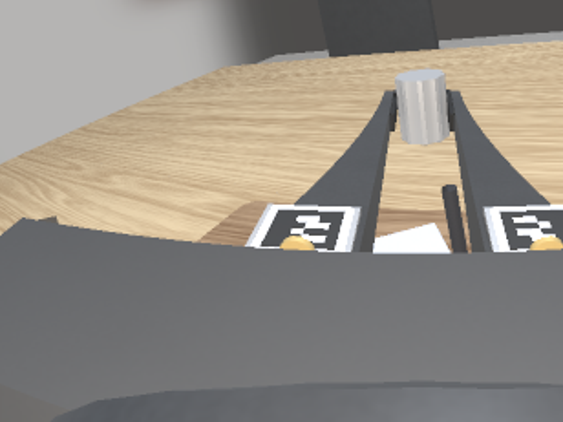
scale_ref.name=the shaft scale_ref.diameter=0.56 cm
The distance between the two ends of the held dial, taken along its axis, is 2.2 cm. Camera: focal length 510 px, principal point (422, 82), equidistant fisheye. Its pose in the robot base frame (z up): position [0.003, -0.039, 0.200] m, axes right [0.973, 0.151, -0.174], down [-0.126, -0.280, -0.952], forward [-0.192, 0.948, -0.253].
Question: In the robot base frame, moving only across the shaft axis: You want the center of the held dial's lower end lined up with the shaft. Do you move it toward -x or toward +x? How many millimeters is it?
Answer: +x, 5.8 mm

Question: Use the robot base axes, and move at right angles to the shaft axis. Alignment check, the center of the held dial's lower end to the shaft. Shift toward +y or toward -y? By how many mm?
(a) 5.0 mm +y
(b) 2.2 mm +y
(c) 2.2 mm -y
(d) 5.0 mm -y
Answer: d

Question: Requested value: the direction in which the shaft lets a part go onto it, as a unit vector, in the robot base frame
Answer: [0.00, 0.00, -1.00]

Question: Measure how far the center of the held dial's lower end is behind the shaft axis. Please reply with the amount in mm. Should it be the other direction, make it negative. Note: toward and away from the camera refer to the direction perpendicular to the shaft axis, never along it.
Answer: 6.1

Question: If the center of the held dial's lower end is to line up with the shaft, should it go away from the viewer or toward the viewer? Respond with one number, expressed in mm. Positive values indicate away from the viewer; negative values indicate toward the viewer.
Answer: -6.1

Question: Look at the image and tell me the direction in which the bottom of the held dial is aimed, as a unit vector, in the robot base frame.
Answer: [-0.08, -0.01, -1.00]

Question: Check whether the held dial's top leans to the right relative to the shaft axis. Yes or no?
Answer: Yes

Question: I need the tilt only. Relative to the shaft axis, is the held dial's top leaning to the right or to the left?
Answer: Right

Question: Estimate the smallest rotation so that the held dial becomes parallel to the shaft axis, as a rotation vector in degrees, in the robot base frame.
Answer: [1, -5, 0]

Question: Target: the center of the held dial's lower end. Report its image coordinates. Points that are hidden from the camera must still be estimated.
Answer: (425, 136)

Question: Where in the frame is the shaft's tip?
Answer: (448, 187)

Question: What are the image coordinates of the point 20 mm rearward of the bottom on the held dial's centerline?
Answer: (420, 80)

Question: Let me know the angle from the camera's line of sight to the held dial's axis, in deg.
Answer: 69 degrees

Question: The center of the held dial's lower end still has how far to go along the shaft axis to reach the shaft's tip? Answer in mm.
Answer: 18.1 mm

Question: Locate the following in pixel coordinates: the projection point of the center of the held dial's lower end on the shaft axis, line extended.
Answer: (440, 140)

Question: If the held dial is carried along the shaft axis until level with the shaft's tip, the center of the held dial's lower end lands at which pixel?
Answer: (434, 182)
